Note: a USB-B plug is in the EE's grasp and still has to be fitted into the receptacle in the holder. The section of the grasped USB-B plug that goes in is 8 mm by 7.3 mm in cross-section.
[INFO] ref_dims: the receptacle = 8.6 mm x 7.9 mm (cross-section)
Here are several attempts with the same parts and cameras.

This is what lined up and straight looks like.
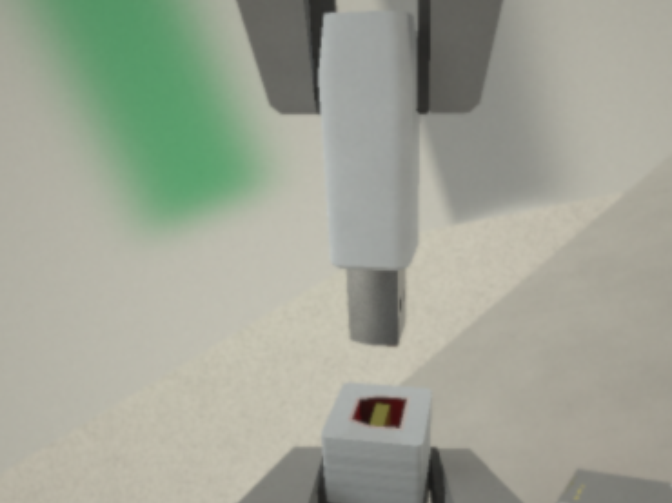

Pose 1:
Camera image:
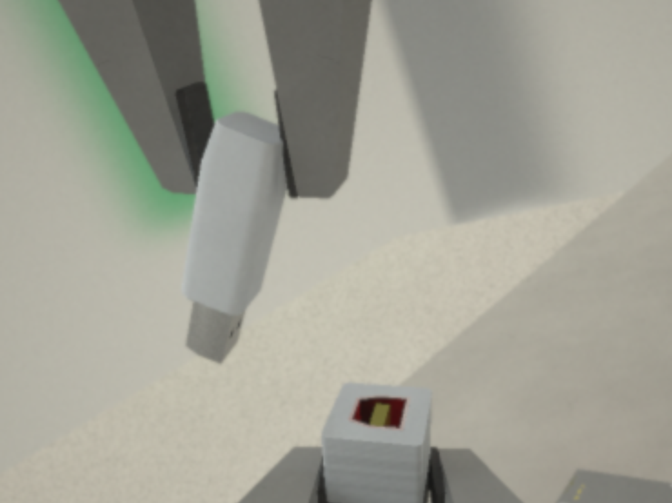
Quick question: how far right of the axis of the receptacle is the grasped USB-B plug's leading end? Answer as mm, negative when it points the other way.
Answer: -27.2
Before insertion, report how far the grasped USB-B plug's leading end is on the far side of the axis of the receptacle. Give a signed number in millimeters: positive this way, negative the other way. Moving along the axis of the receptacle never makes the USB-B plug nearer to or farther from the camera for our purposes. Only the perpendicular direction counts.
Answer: 22.0
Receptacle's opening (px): [379, 411]

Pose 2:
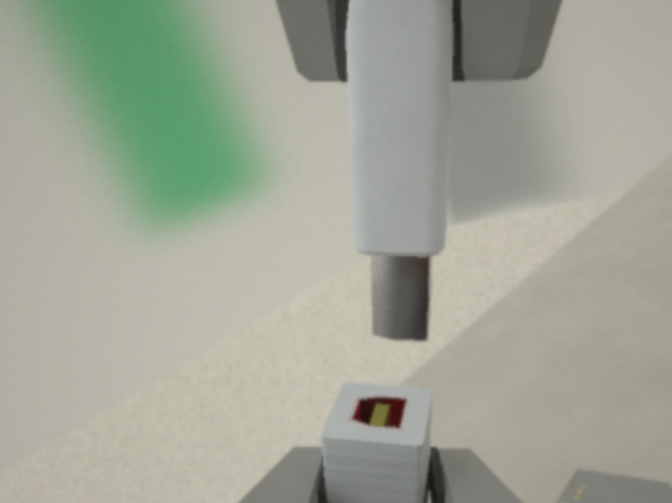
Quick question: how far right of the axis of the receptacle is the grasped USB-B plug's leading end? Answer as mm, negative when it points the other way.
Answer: 3.5
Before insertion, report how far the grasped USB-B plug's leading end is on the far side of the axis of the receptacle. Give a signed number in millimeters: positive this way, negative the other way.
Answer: -5.8
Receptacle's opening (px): [379, 411]

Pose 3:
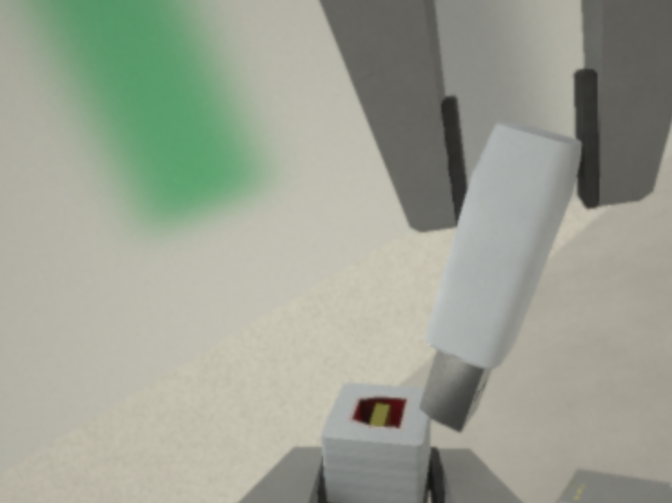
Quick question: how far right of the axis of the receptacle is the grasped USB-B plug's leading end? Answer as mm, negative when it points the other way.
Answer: 10.5
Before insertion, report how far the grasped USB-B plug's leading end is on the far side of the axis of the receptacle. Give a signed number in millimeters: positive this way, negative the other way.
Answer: -3.4
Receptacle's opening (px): [379, 411]

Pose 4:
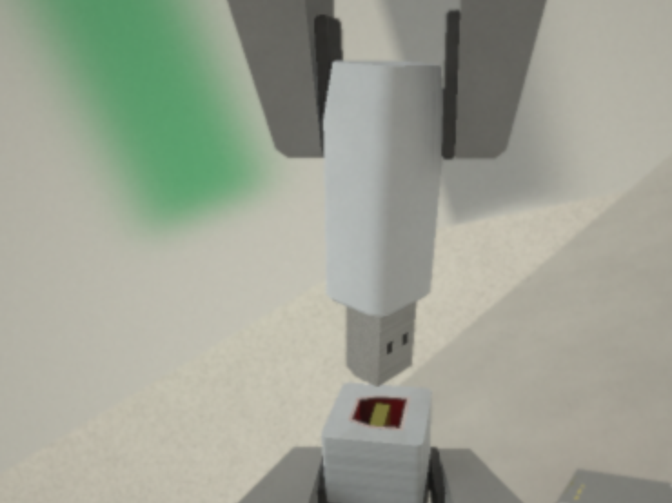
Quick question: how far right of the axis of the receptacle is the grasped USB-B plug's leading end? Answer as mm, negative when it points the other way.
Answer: -0.3
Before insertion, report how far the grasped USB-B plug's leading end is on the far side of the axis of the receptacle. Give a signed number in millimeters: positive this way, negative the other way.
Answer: -1.9
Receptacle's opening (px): [379, 411]

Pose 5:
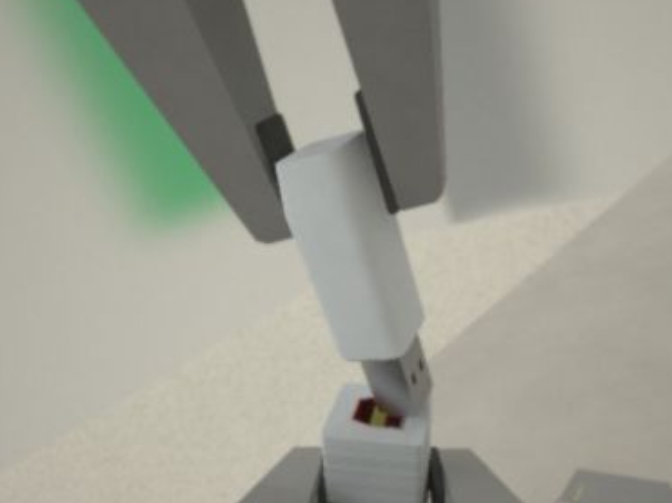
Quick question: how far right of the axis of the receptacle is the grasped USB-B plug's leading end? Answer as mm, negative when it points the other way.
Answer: 4.2
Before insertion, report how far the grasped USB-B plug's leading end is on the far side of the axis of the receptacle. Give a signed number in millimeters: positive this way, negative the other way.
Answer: 0.7
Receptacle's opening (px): [379, 411]
